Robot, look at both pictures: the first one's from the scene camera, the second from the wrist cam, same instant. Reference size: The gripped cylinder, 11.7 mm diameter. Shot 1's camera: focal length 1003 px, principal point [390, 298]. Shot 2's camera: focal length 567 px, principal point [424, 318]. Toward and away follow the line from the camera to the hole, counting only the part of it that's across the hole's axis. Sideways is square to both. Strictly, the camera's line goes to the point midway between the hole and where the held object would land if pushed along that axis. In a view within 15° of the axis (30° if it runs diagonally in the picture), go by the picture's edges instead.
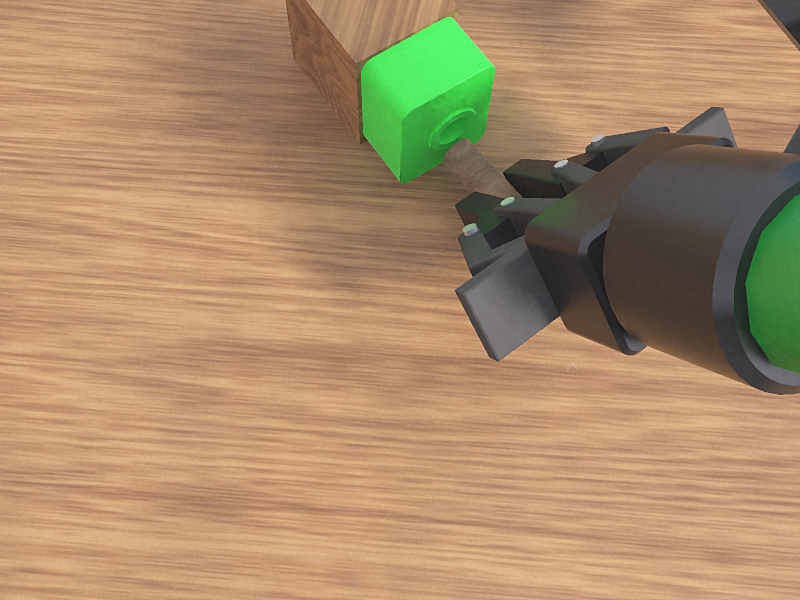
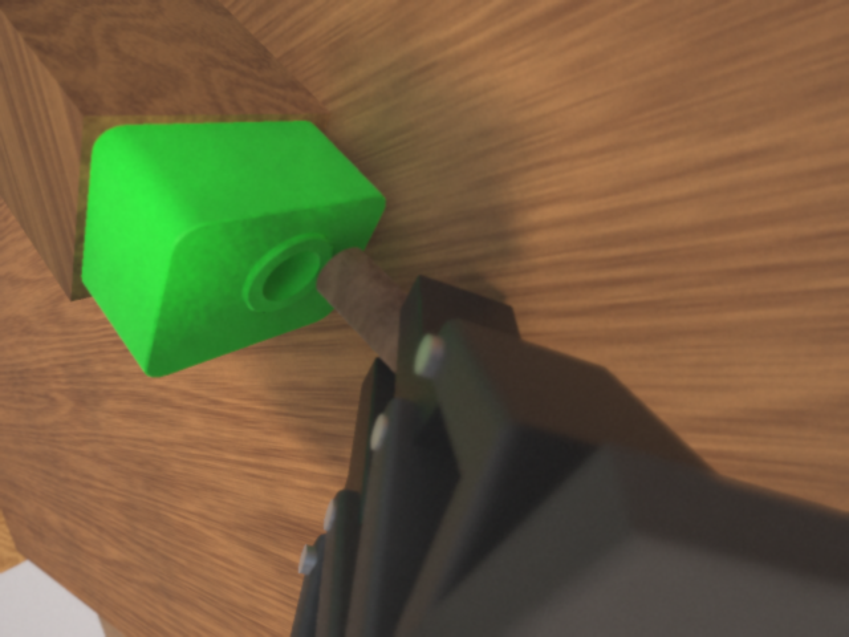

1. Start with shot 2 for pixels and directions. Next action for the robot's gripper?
Tilt the gripped cylinder's tail end 2° left and 2° farther from the camera, pivoting on its tip. Move the gripped cylinder 0.0076 m left and 0.0068 m closer to the camera. Then push it straight in.
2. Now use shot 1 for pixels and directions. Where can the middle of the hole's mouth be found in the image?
[453, 130]
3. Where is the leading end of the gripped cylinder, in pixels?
[456, 151]
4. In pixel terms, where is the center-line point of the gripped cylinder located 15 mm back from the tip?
[484, 181]
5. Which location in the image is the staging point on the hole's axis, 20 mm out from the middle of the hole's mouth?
[489, 174]
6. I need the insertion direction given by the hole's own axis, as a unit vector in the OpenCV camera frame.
[-0.56, -0.76, 0.33]
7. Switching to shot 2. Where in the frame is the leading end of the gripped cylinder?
[340, 271]
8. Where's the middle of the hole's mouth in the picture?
[292, 276]
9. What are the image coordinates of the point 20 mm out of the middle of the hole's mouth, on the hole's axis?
[358, 355]
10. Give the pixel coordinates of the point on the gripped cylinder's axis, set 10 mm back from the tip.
[373, 304]
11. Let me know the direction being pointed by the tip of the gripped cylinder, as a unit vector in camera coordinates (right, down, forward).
[-0.67, -0.66, 0.33]
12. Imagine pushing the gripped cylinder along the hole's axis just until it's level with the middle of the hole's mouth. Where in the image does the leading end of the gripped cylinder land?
[334, 264]
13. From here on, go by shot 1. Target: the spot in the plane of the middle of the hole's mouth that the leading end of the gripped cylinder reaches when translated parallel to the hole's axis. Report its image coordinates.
[452, 146]
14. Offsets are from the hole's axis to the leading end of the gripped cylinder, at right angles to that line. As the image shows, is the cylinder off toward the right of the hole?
No
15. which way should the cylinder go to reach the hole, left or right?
right
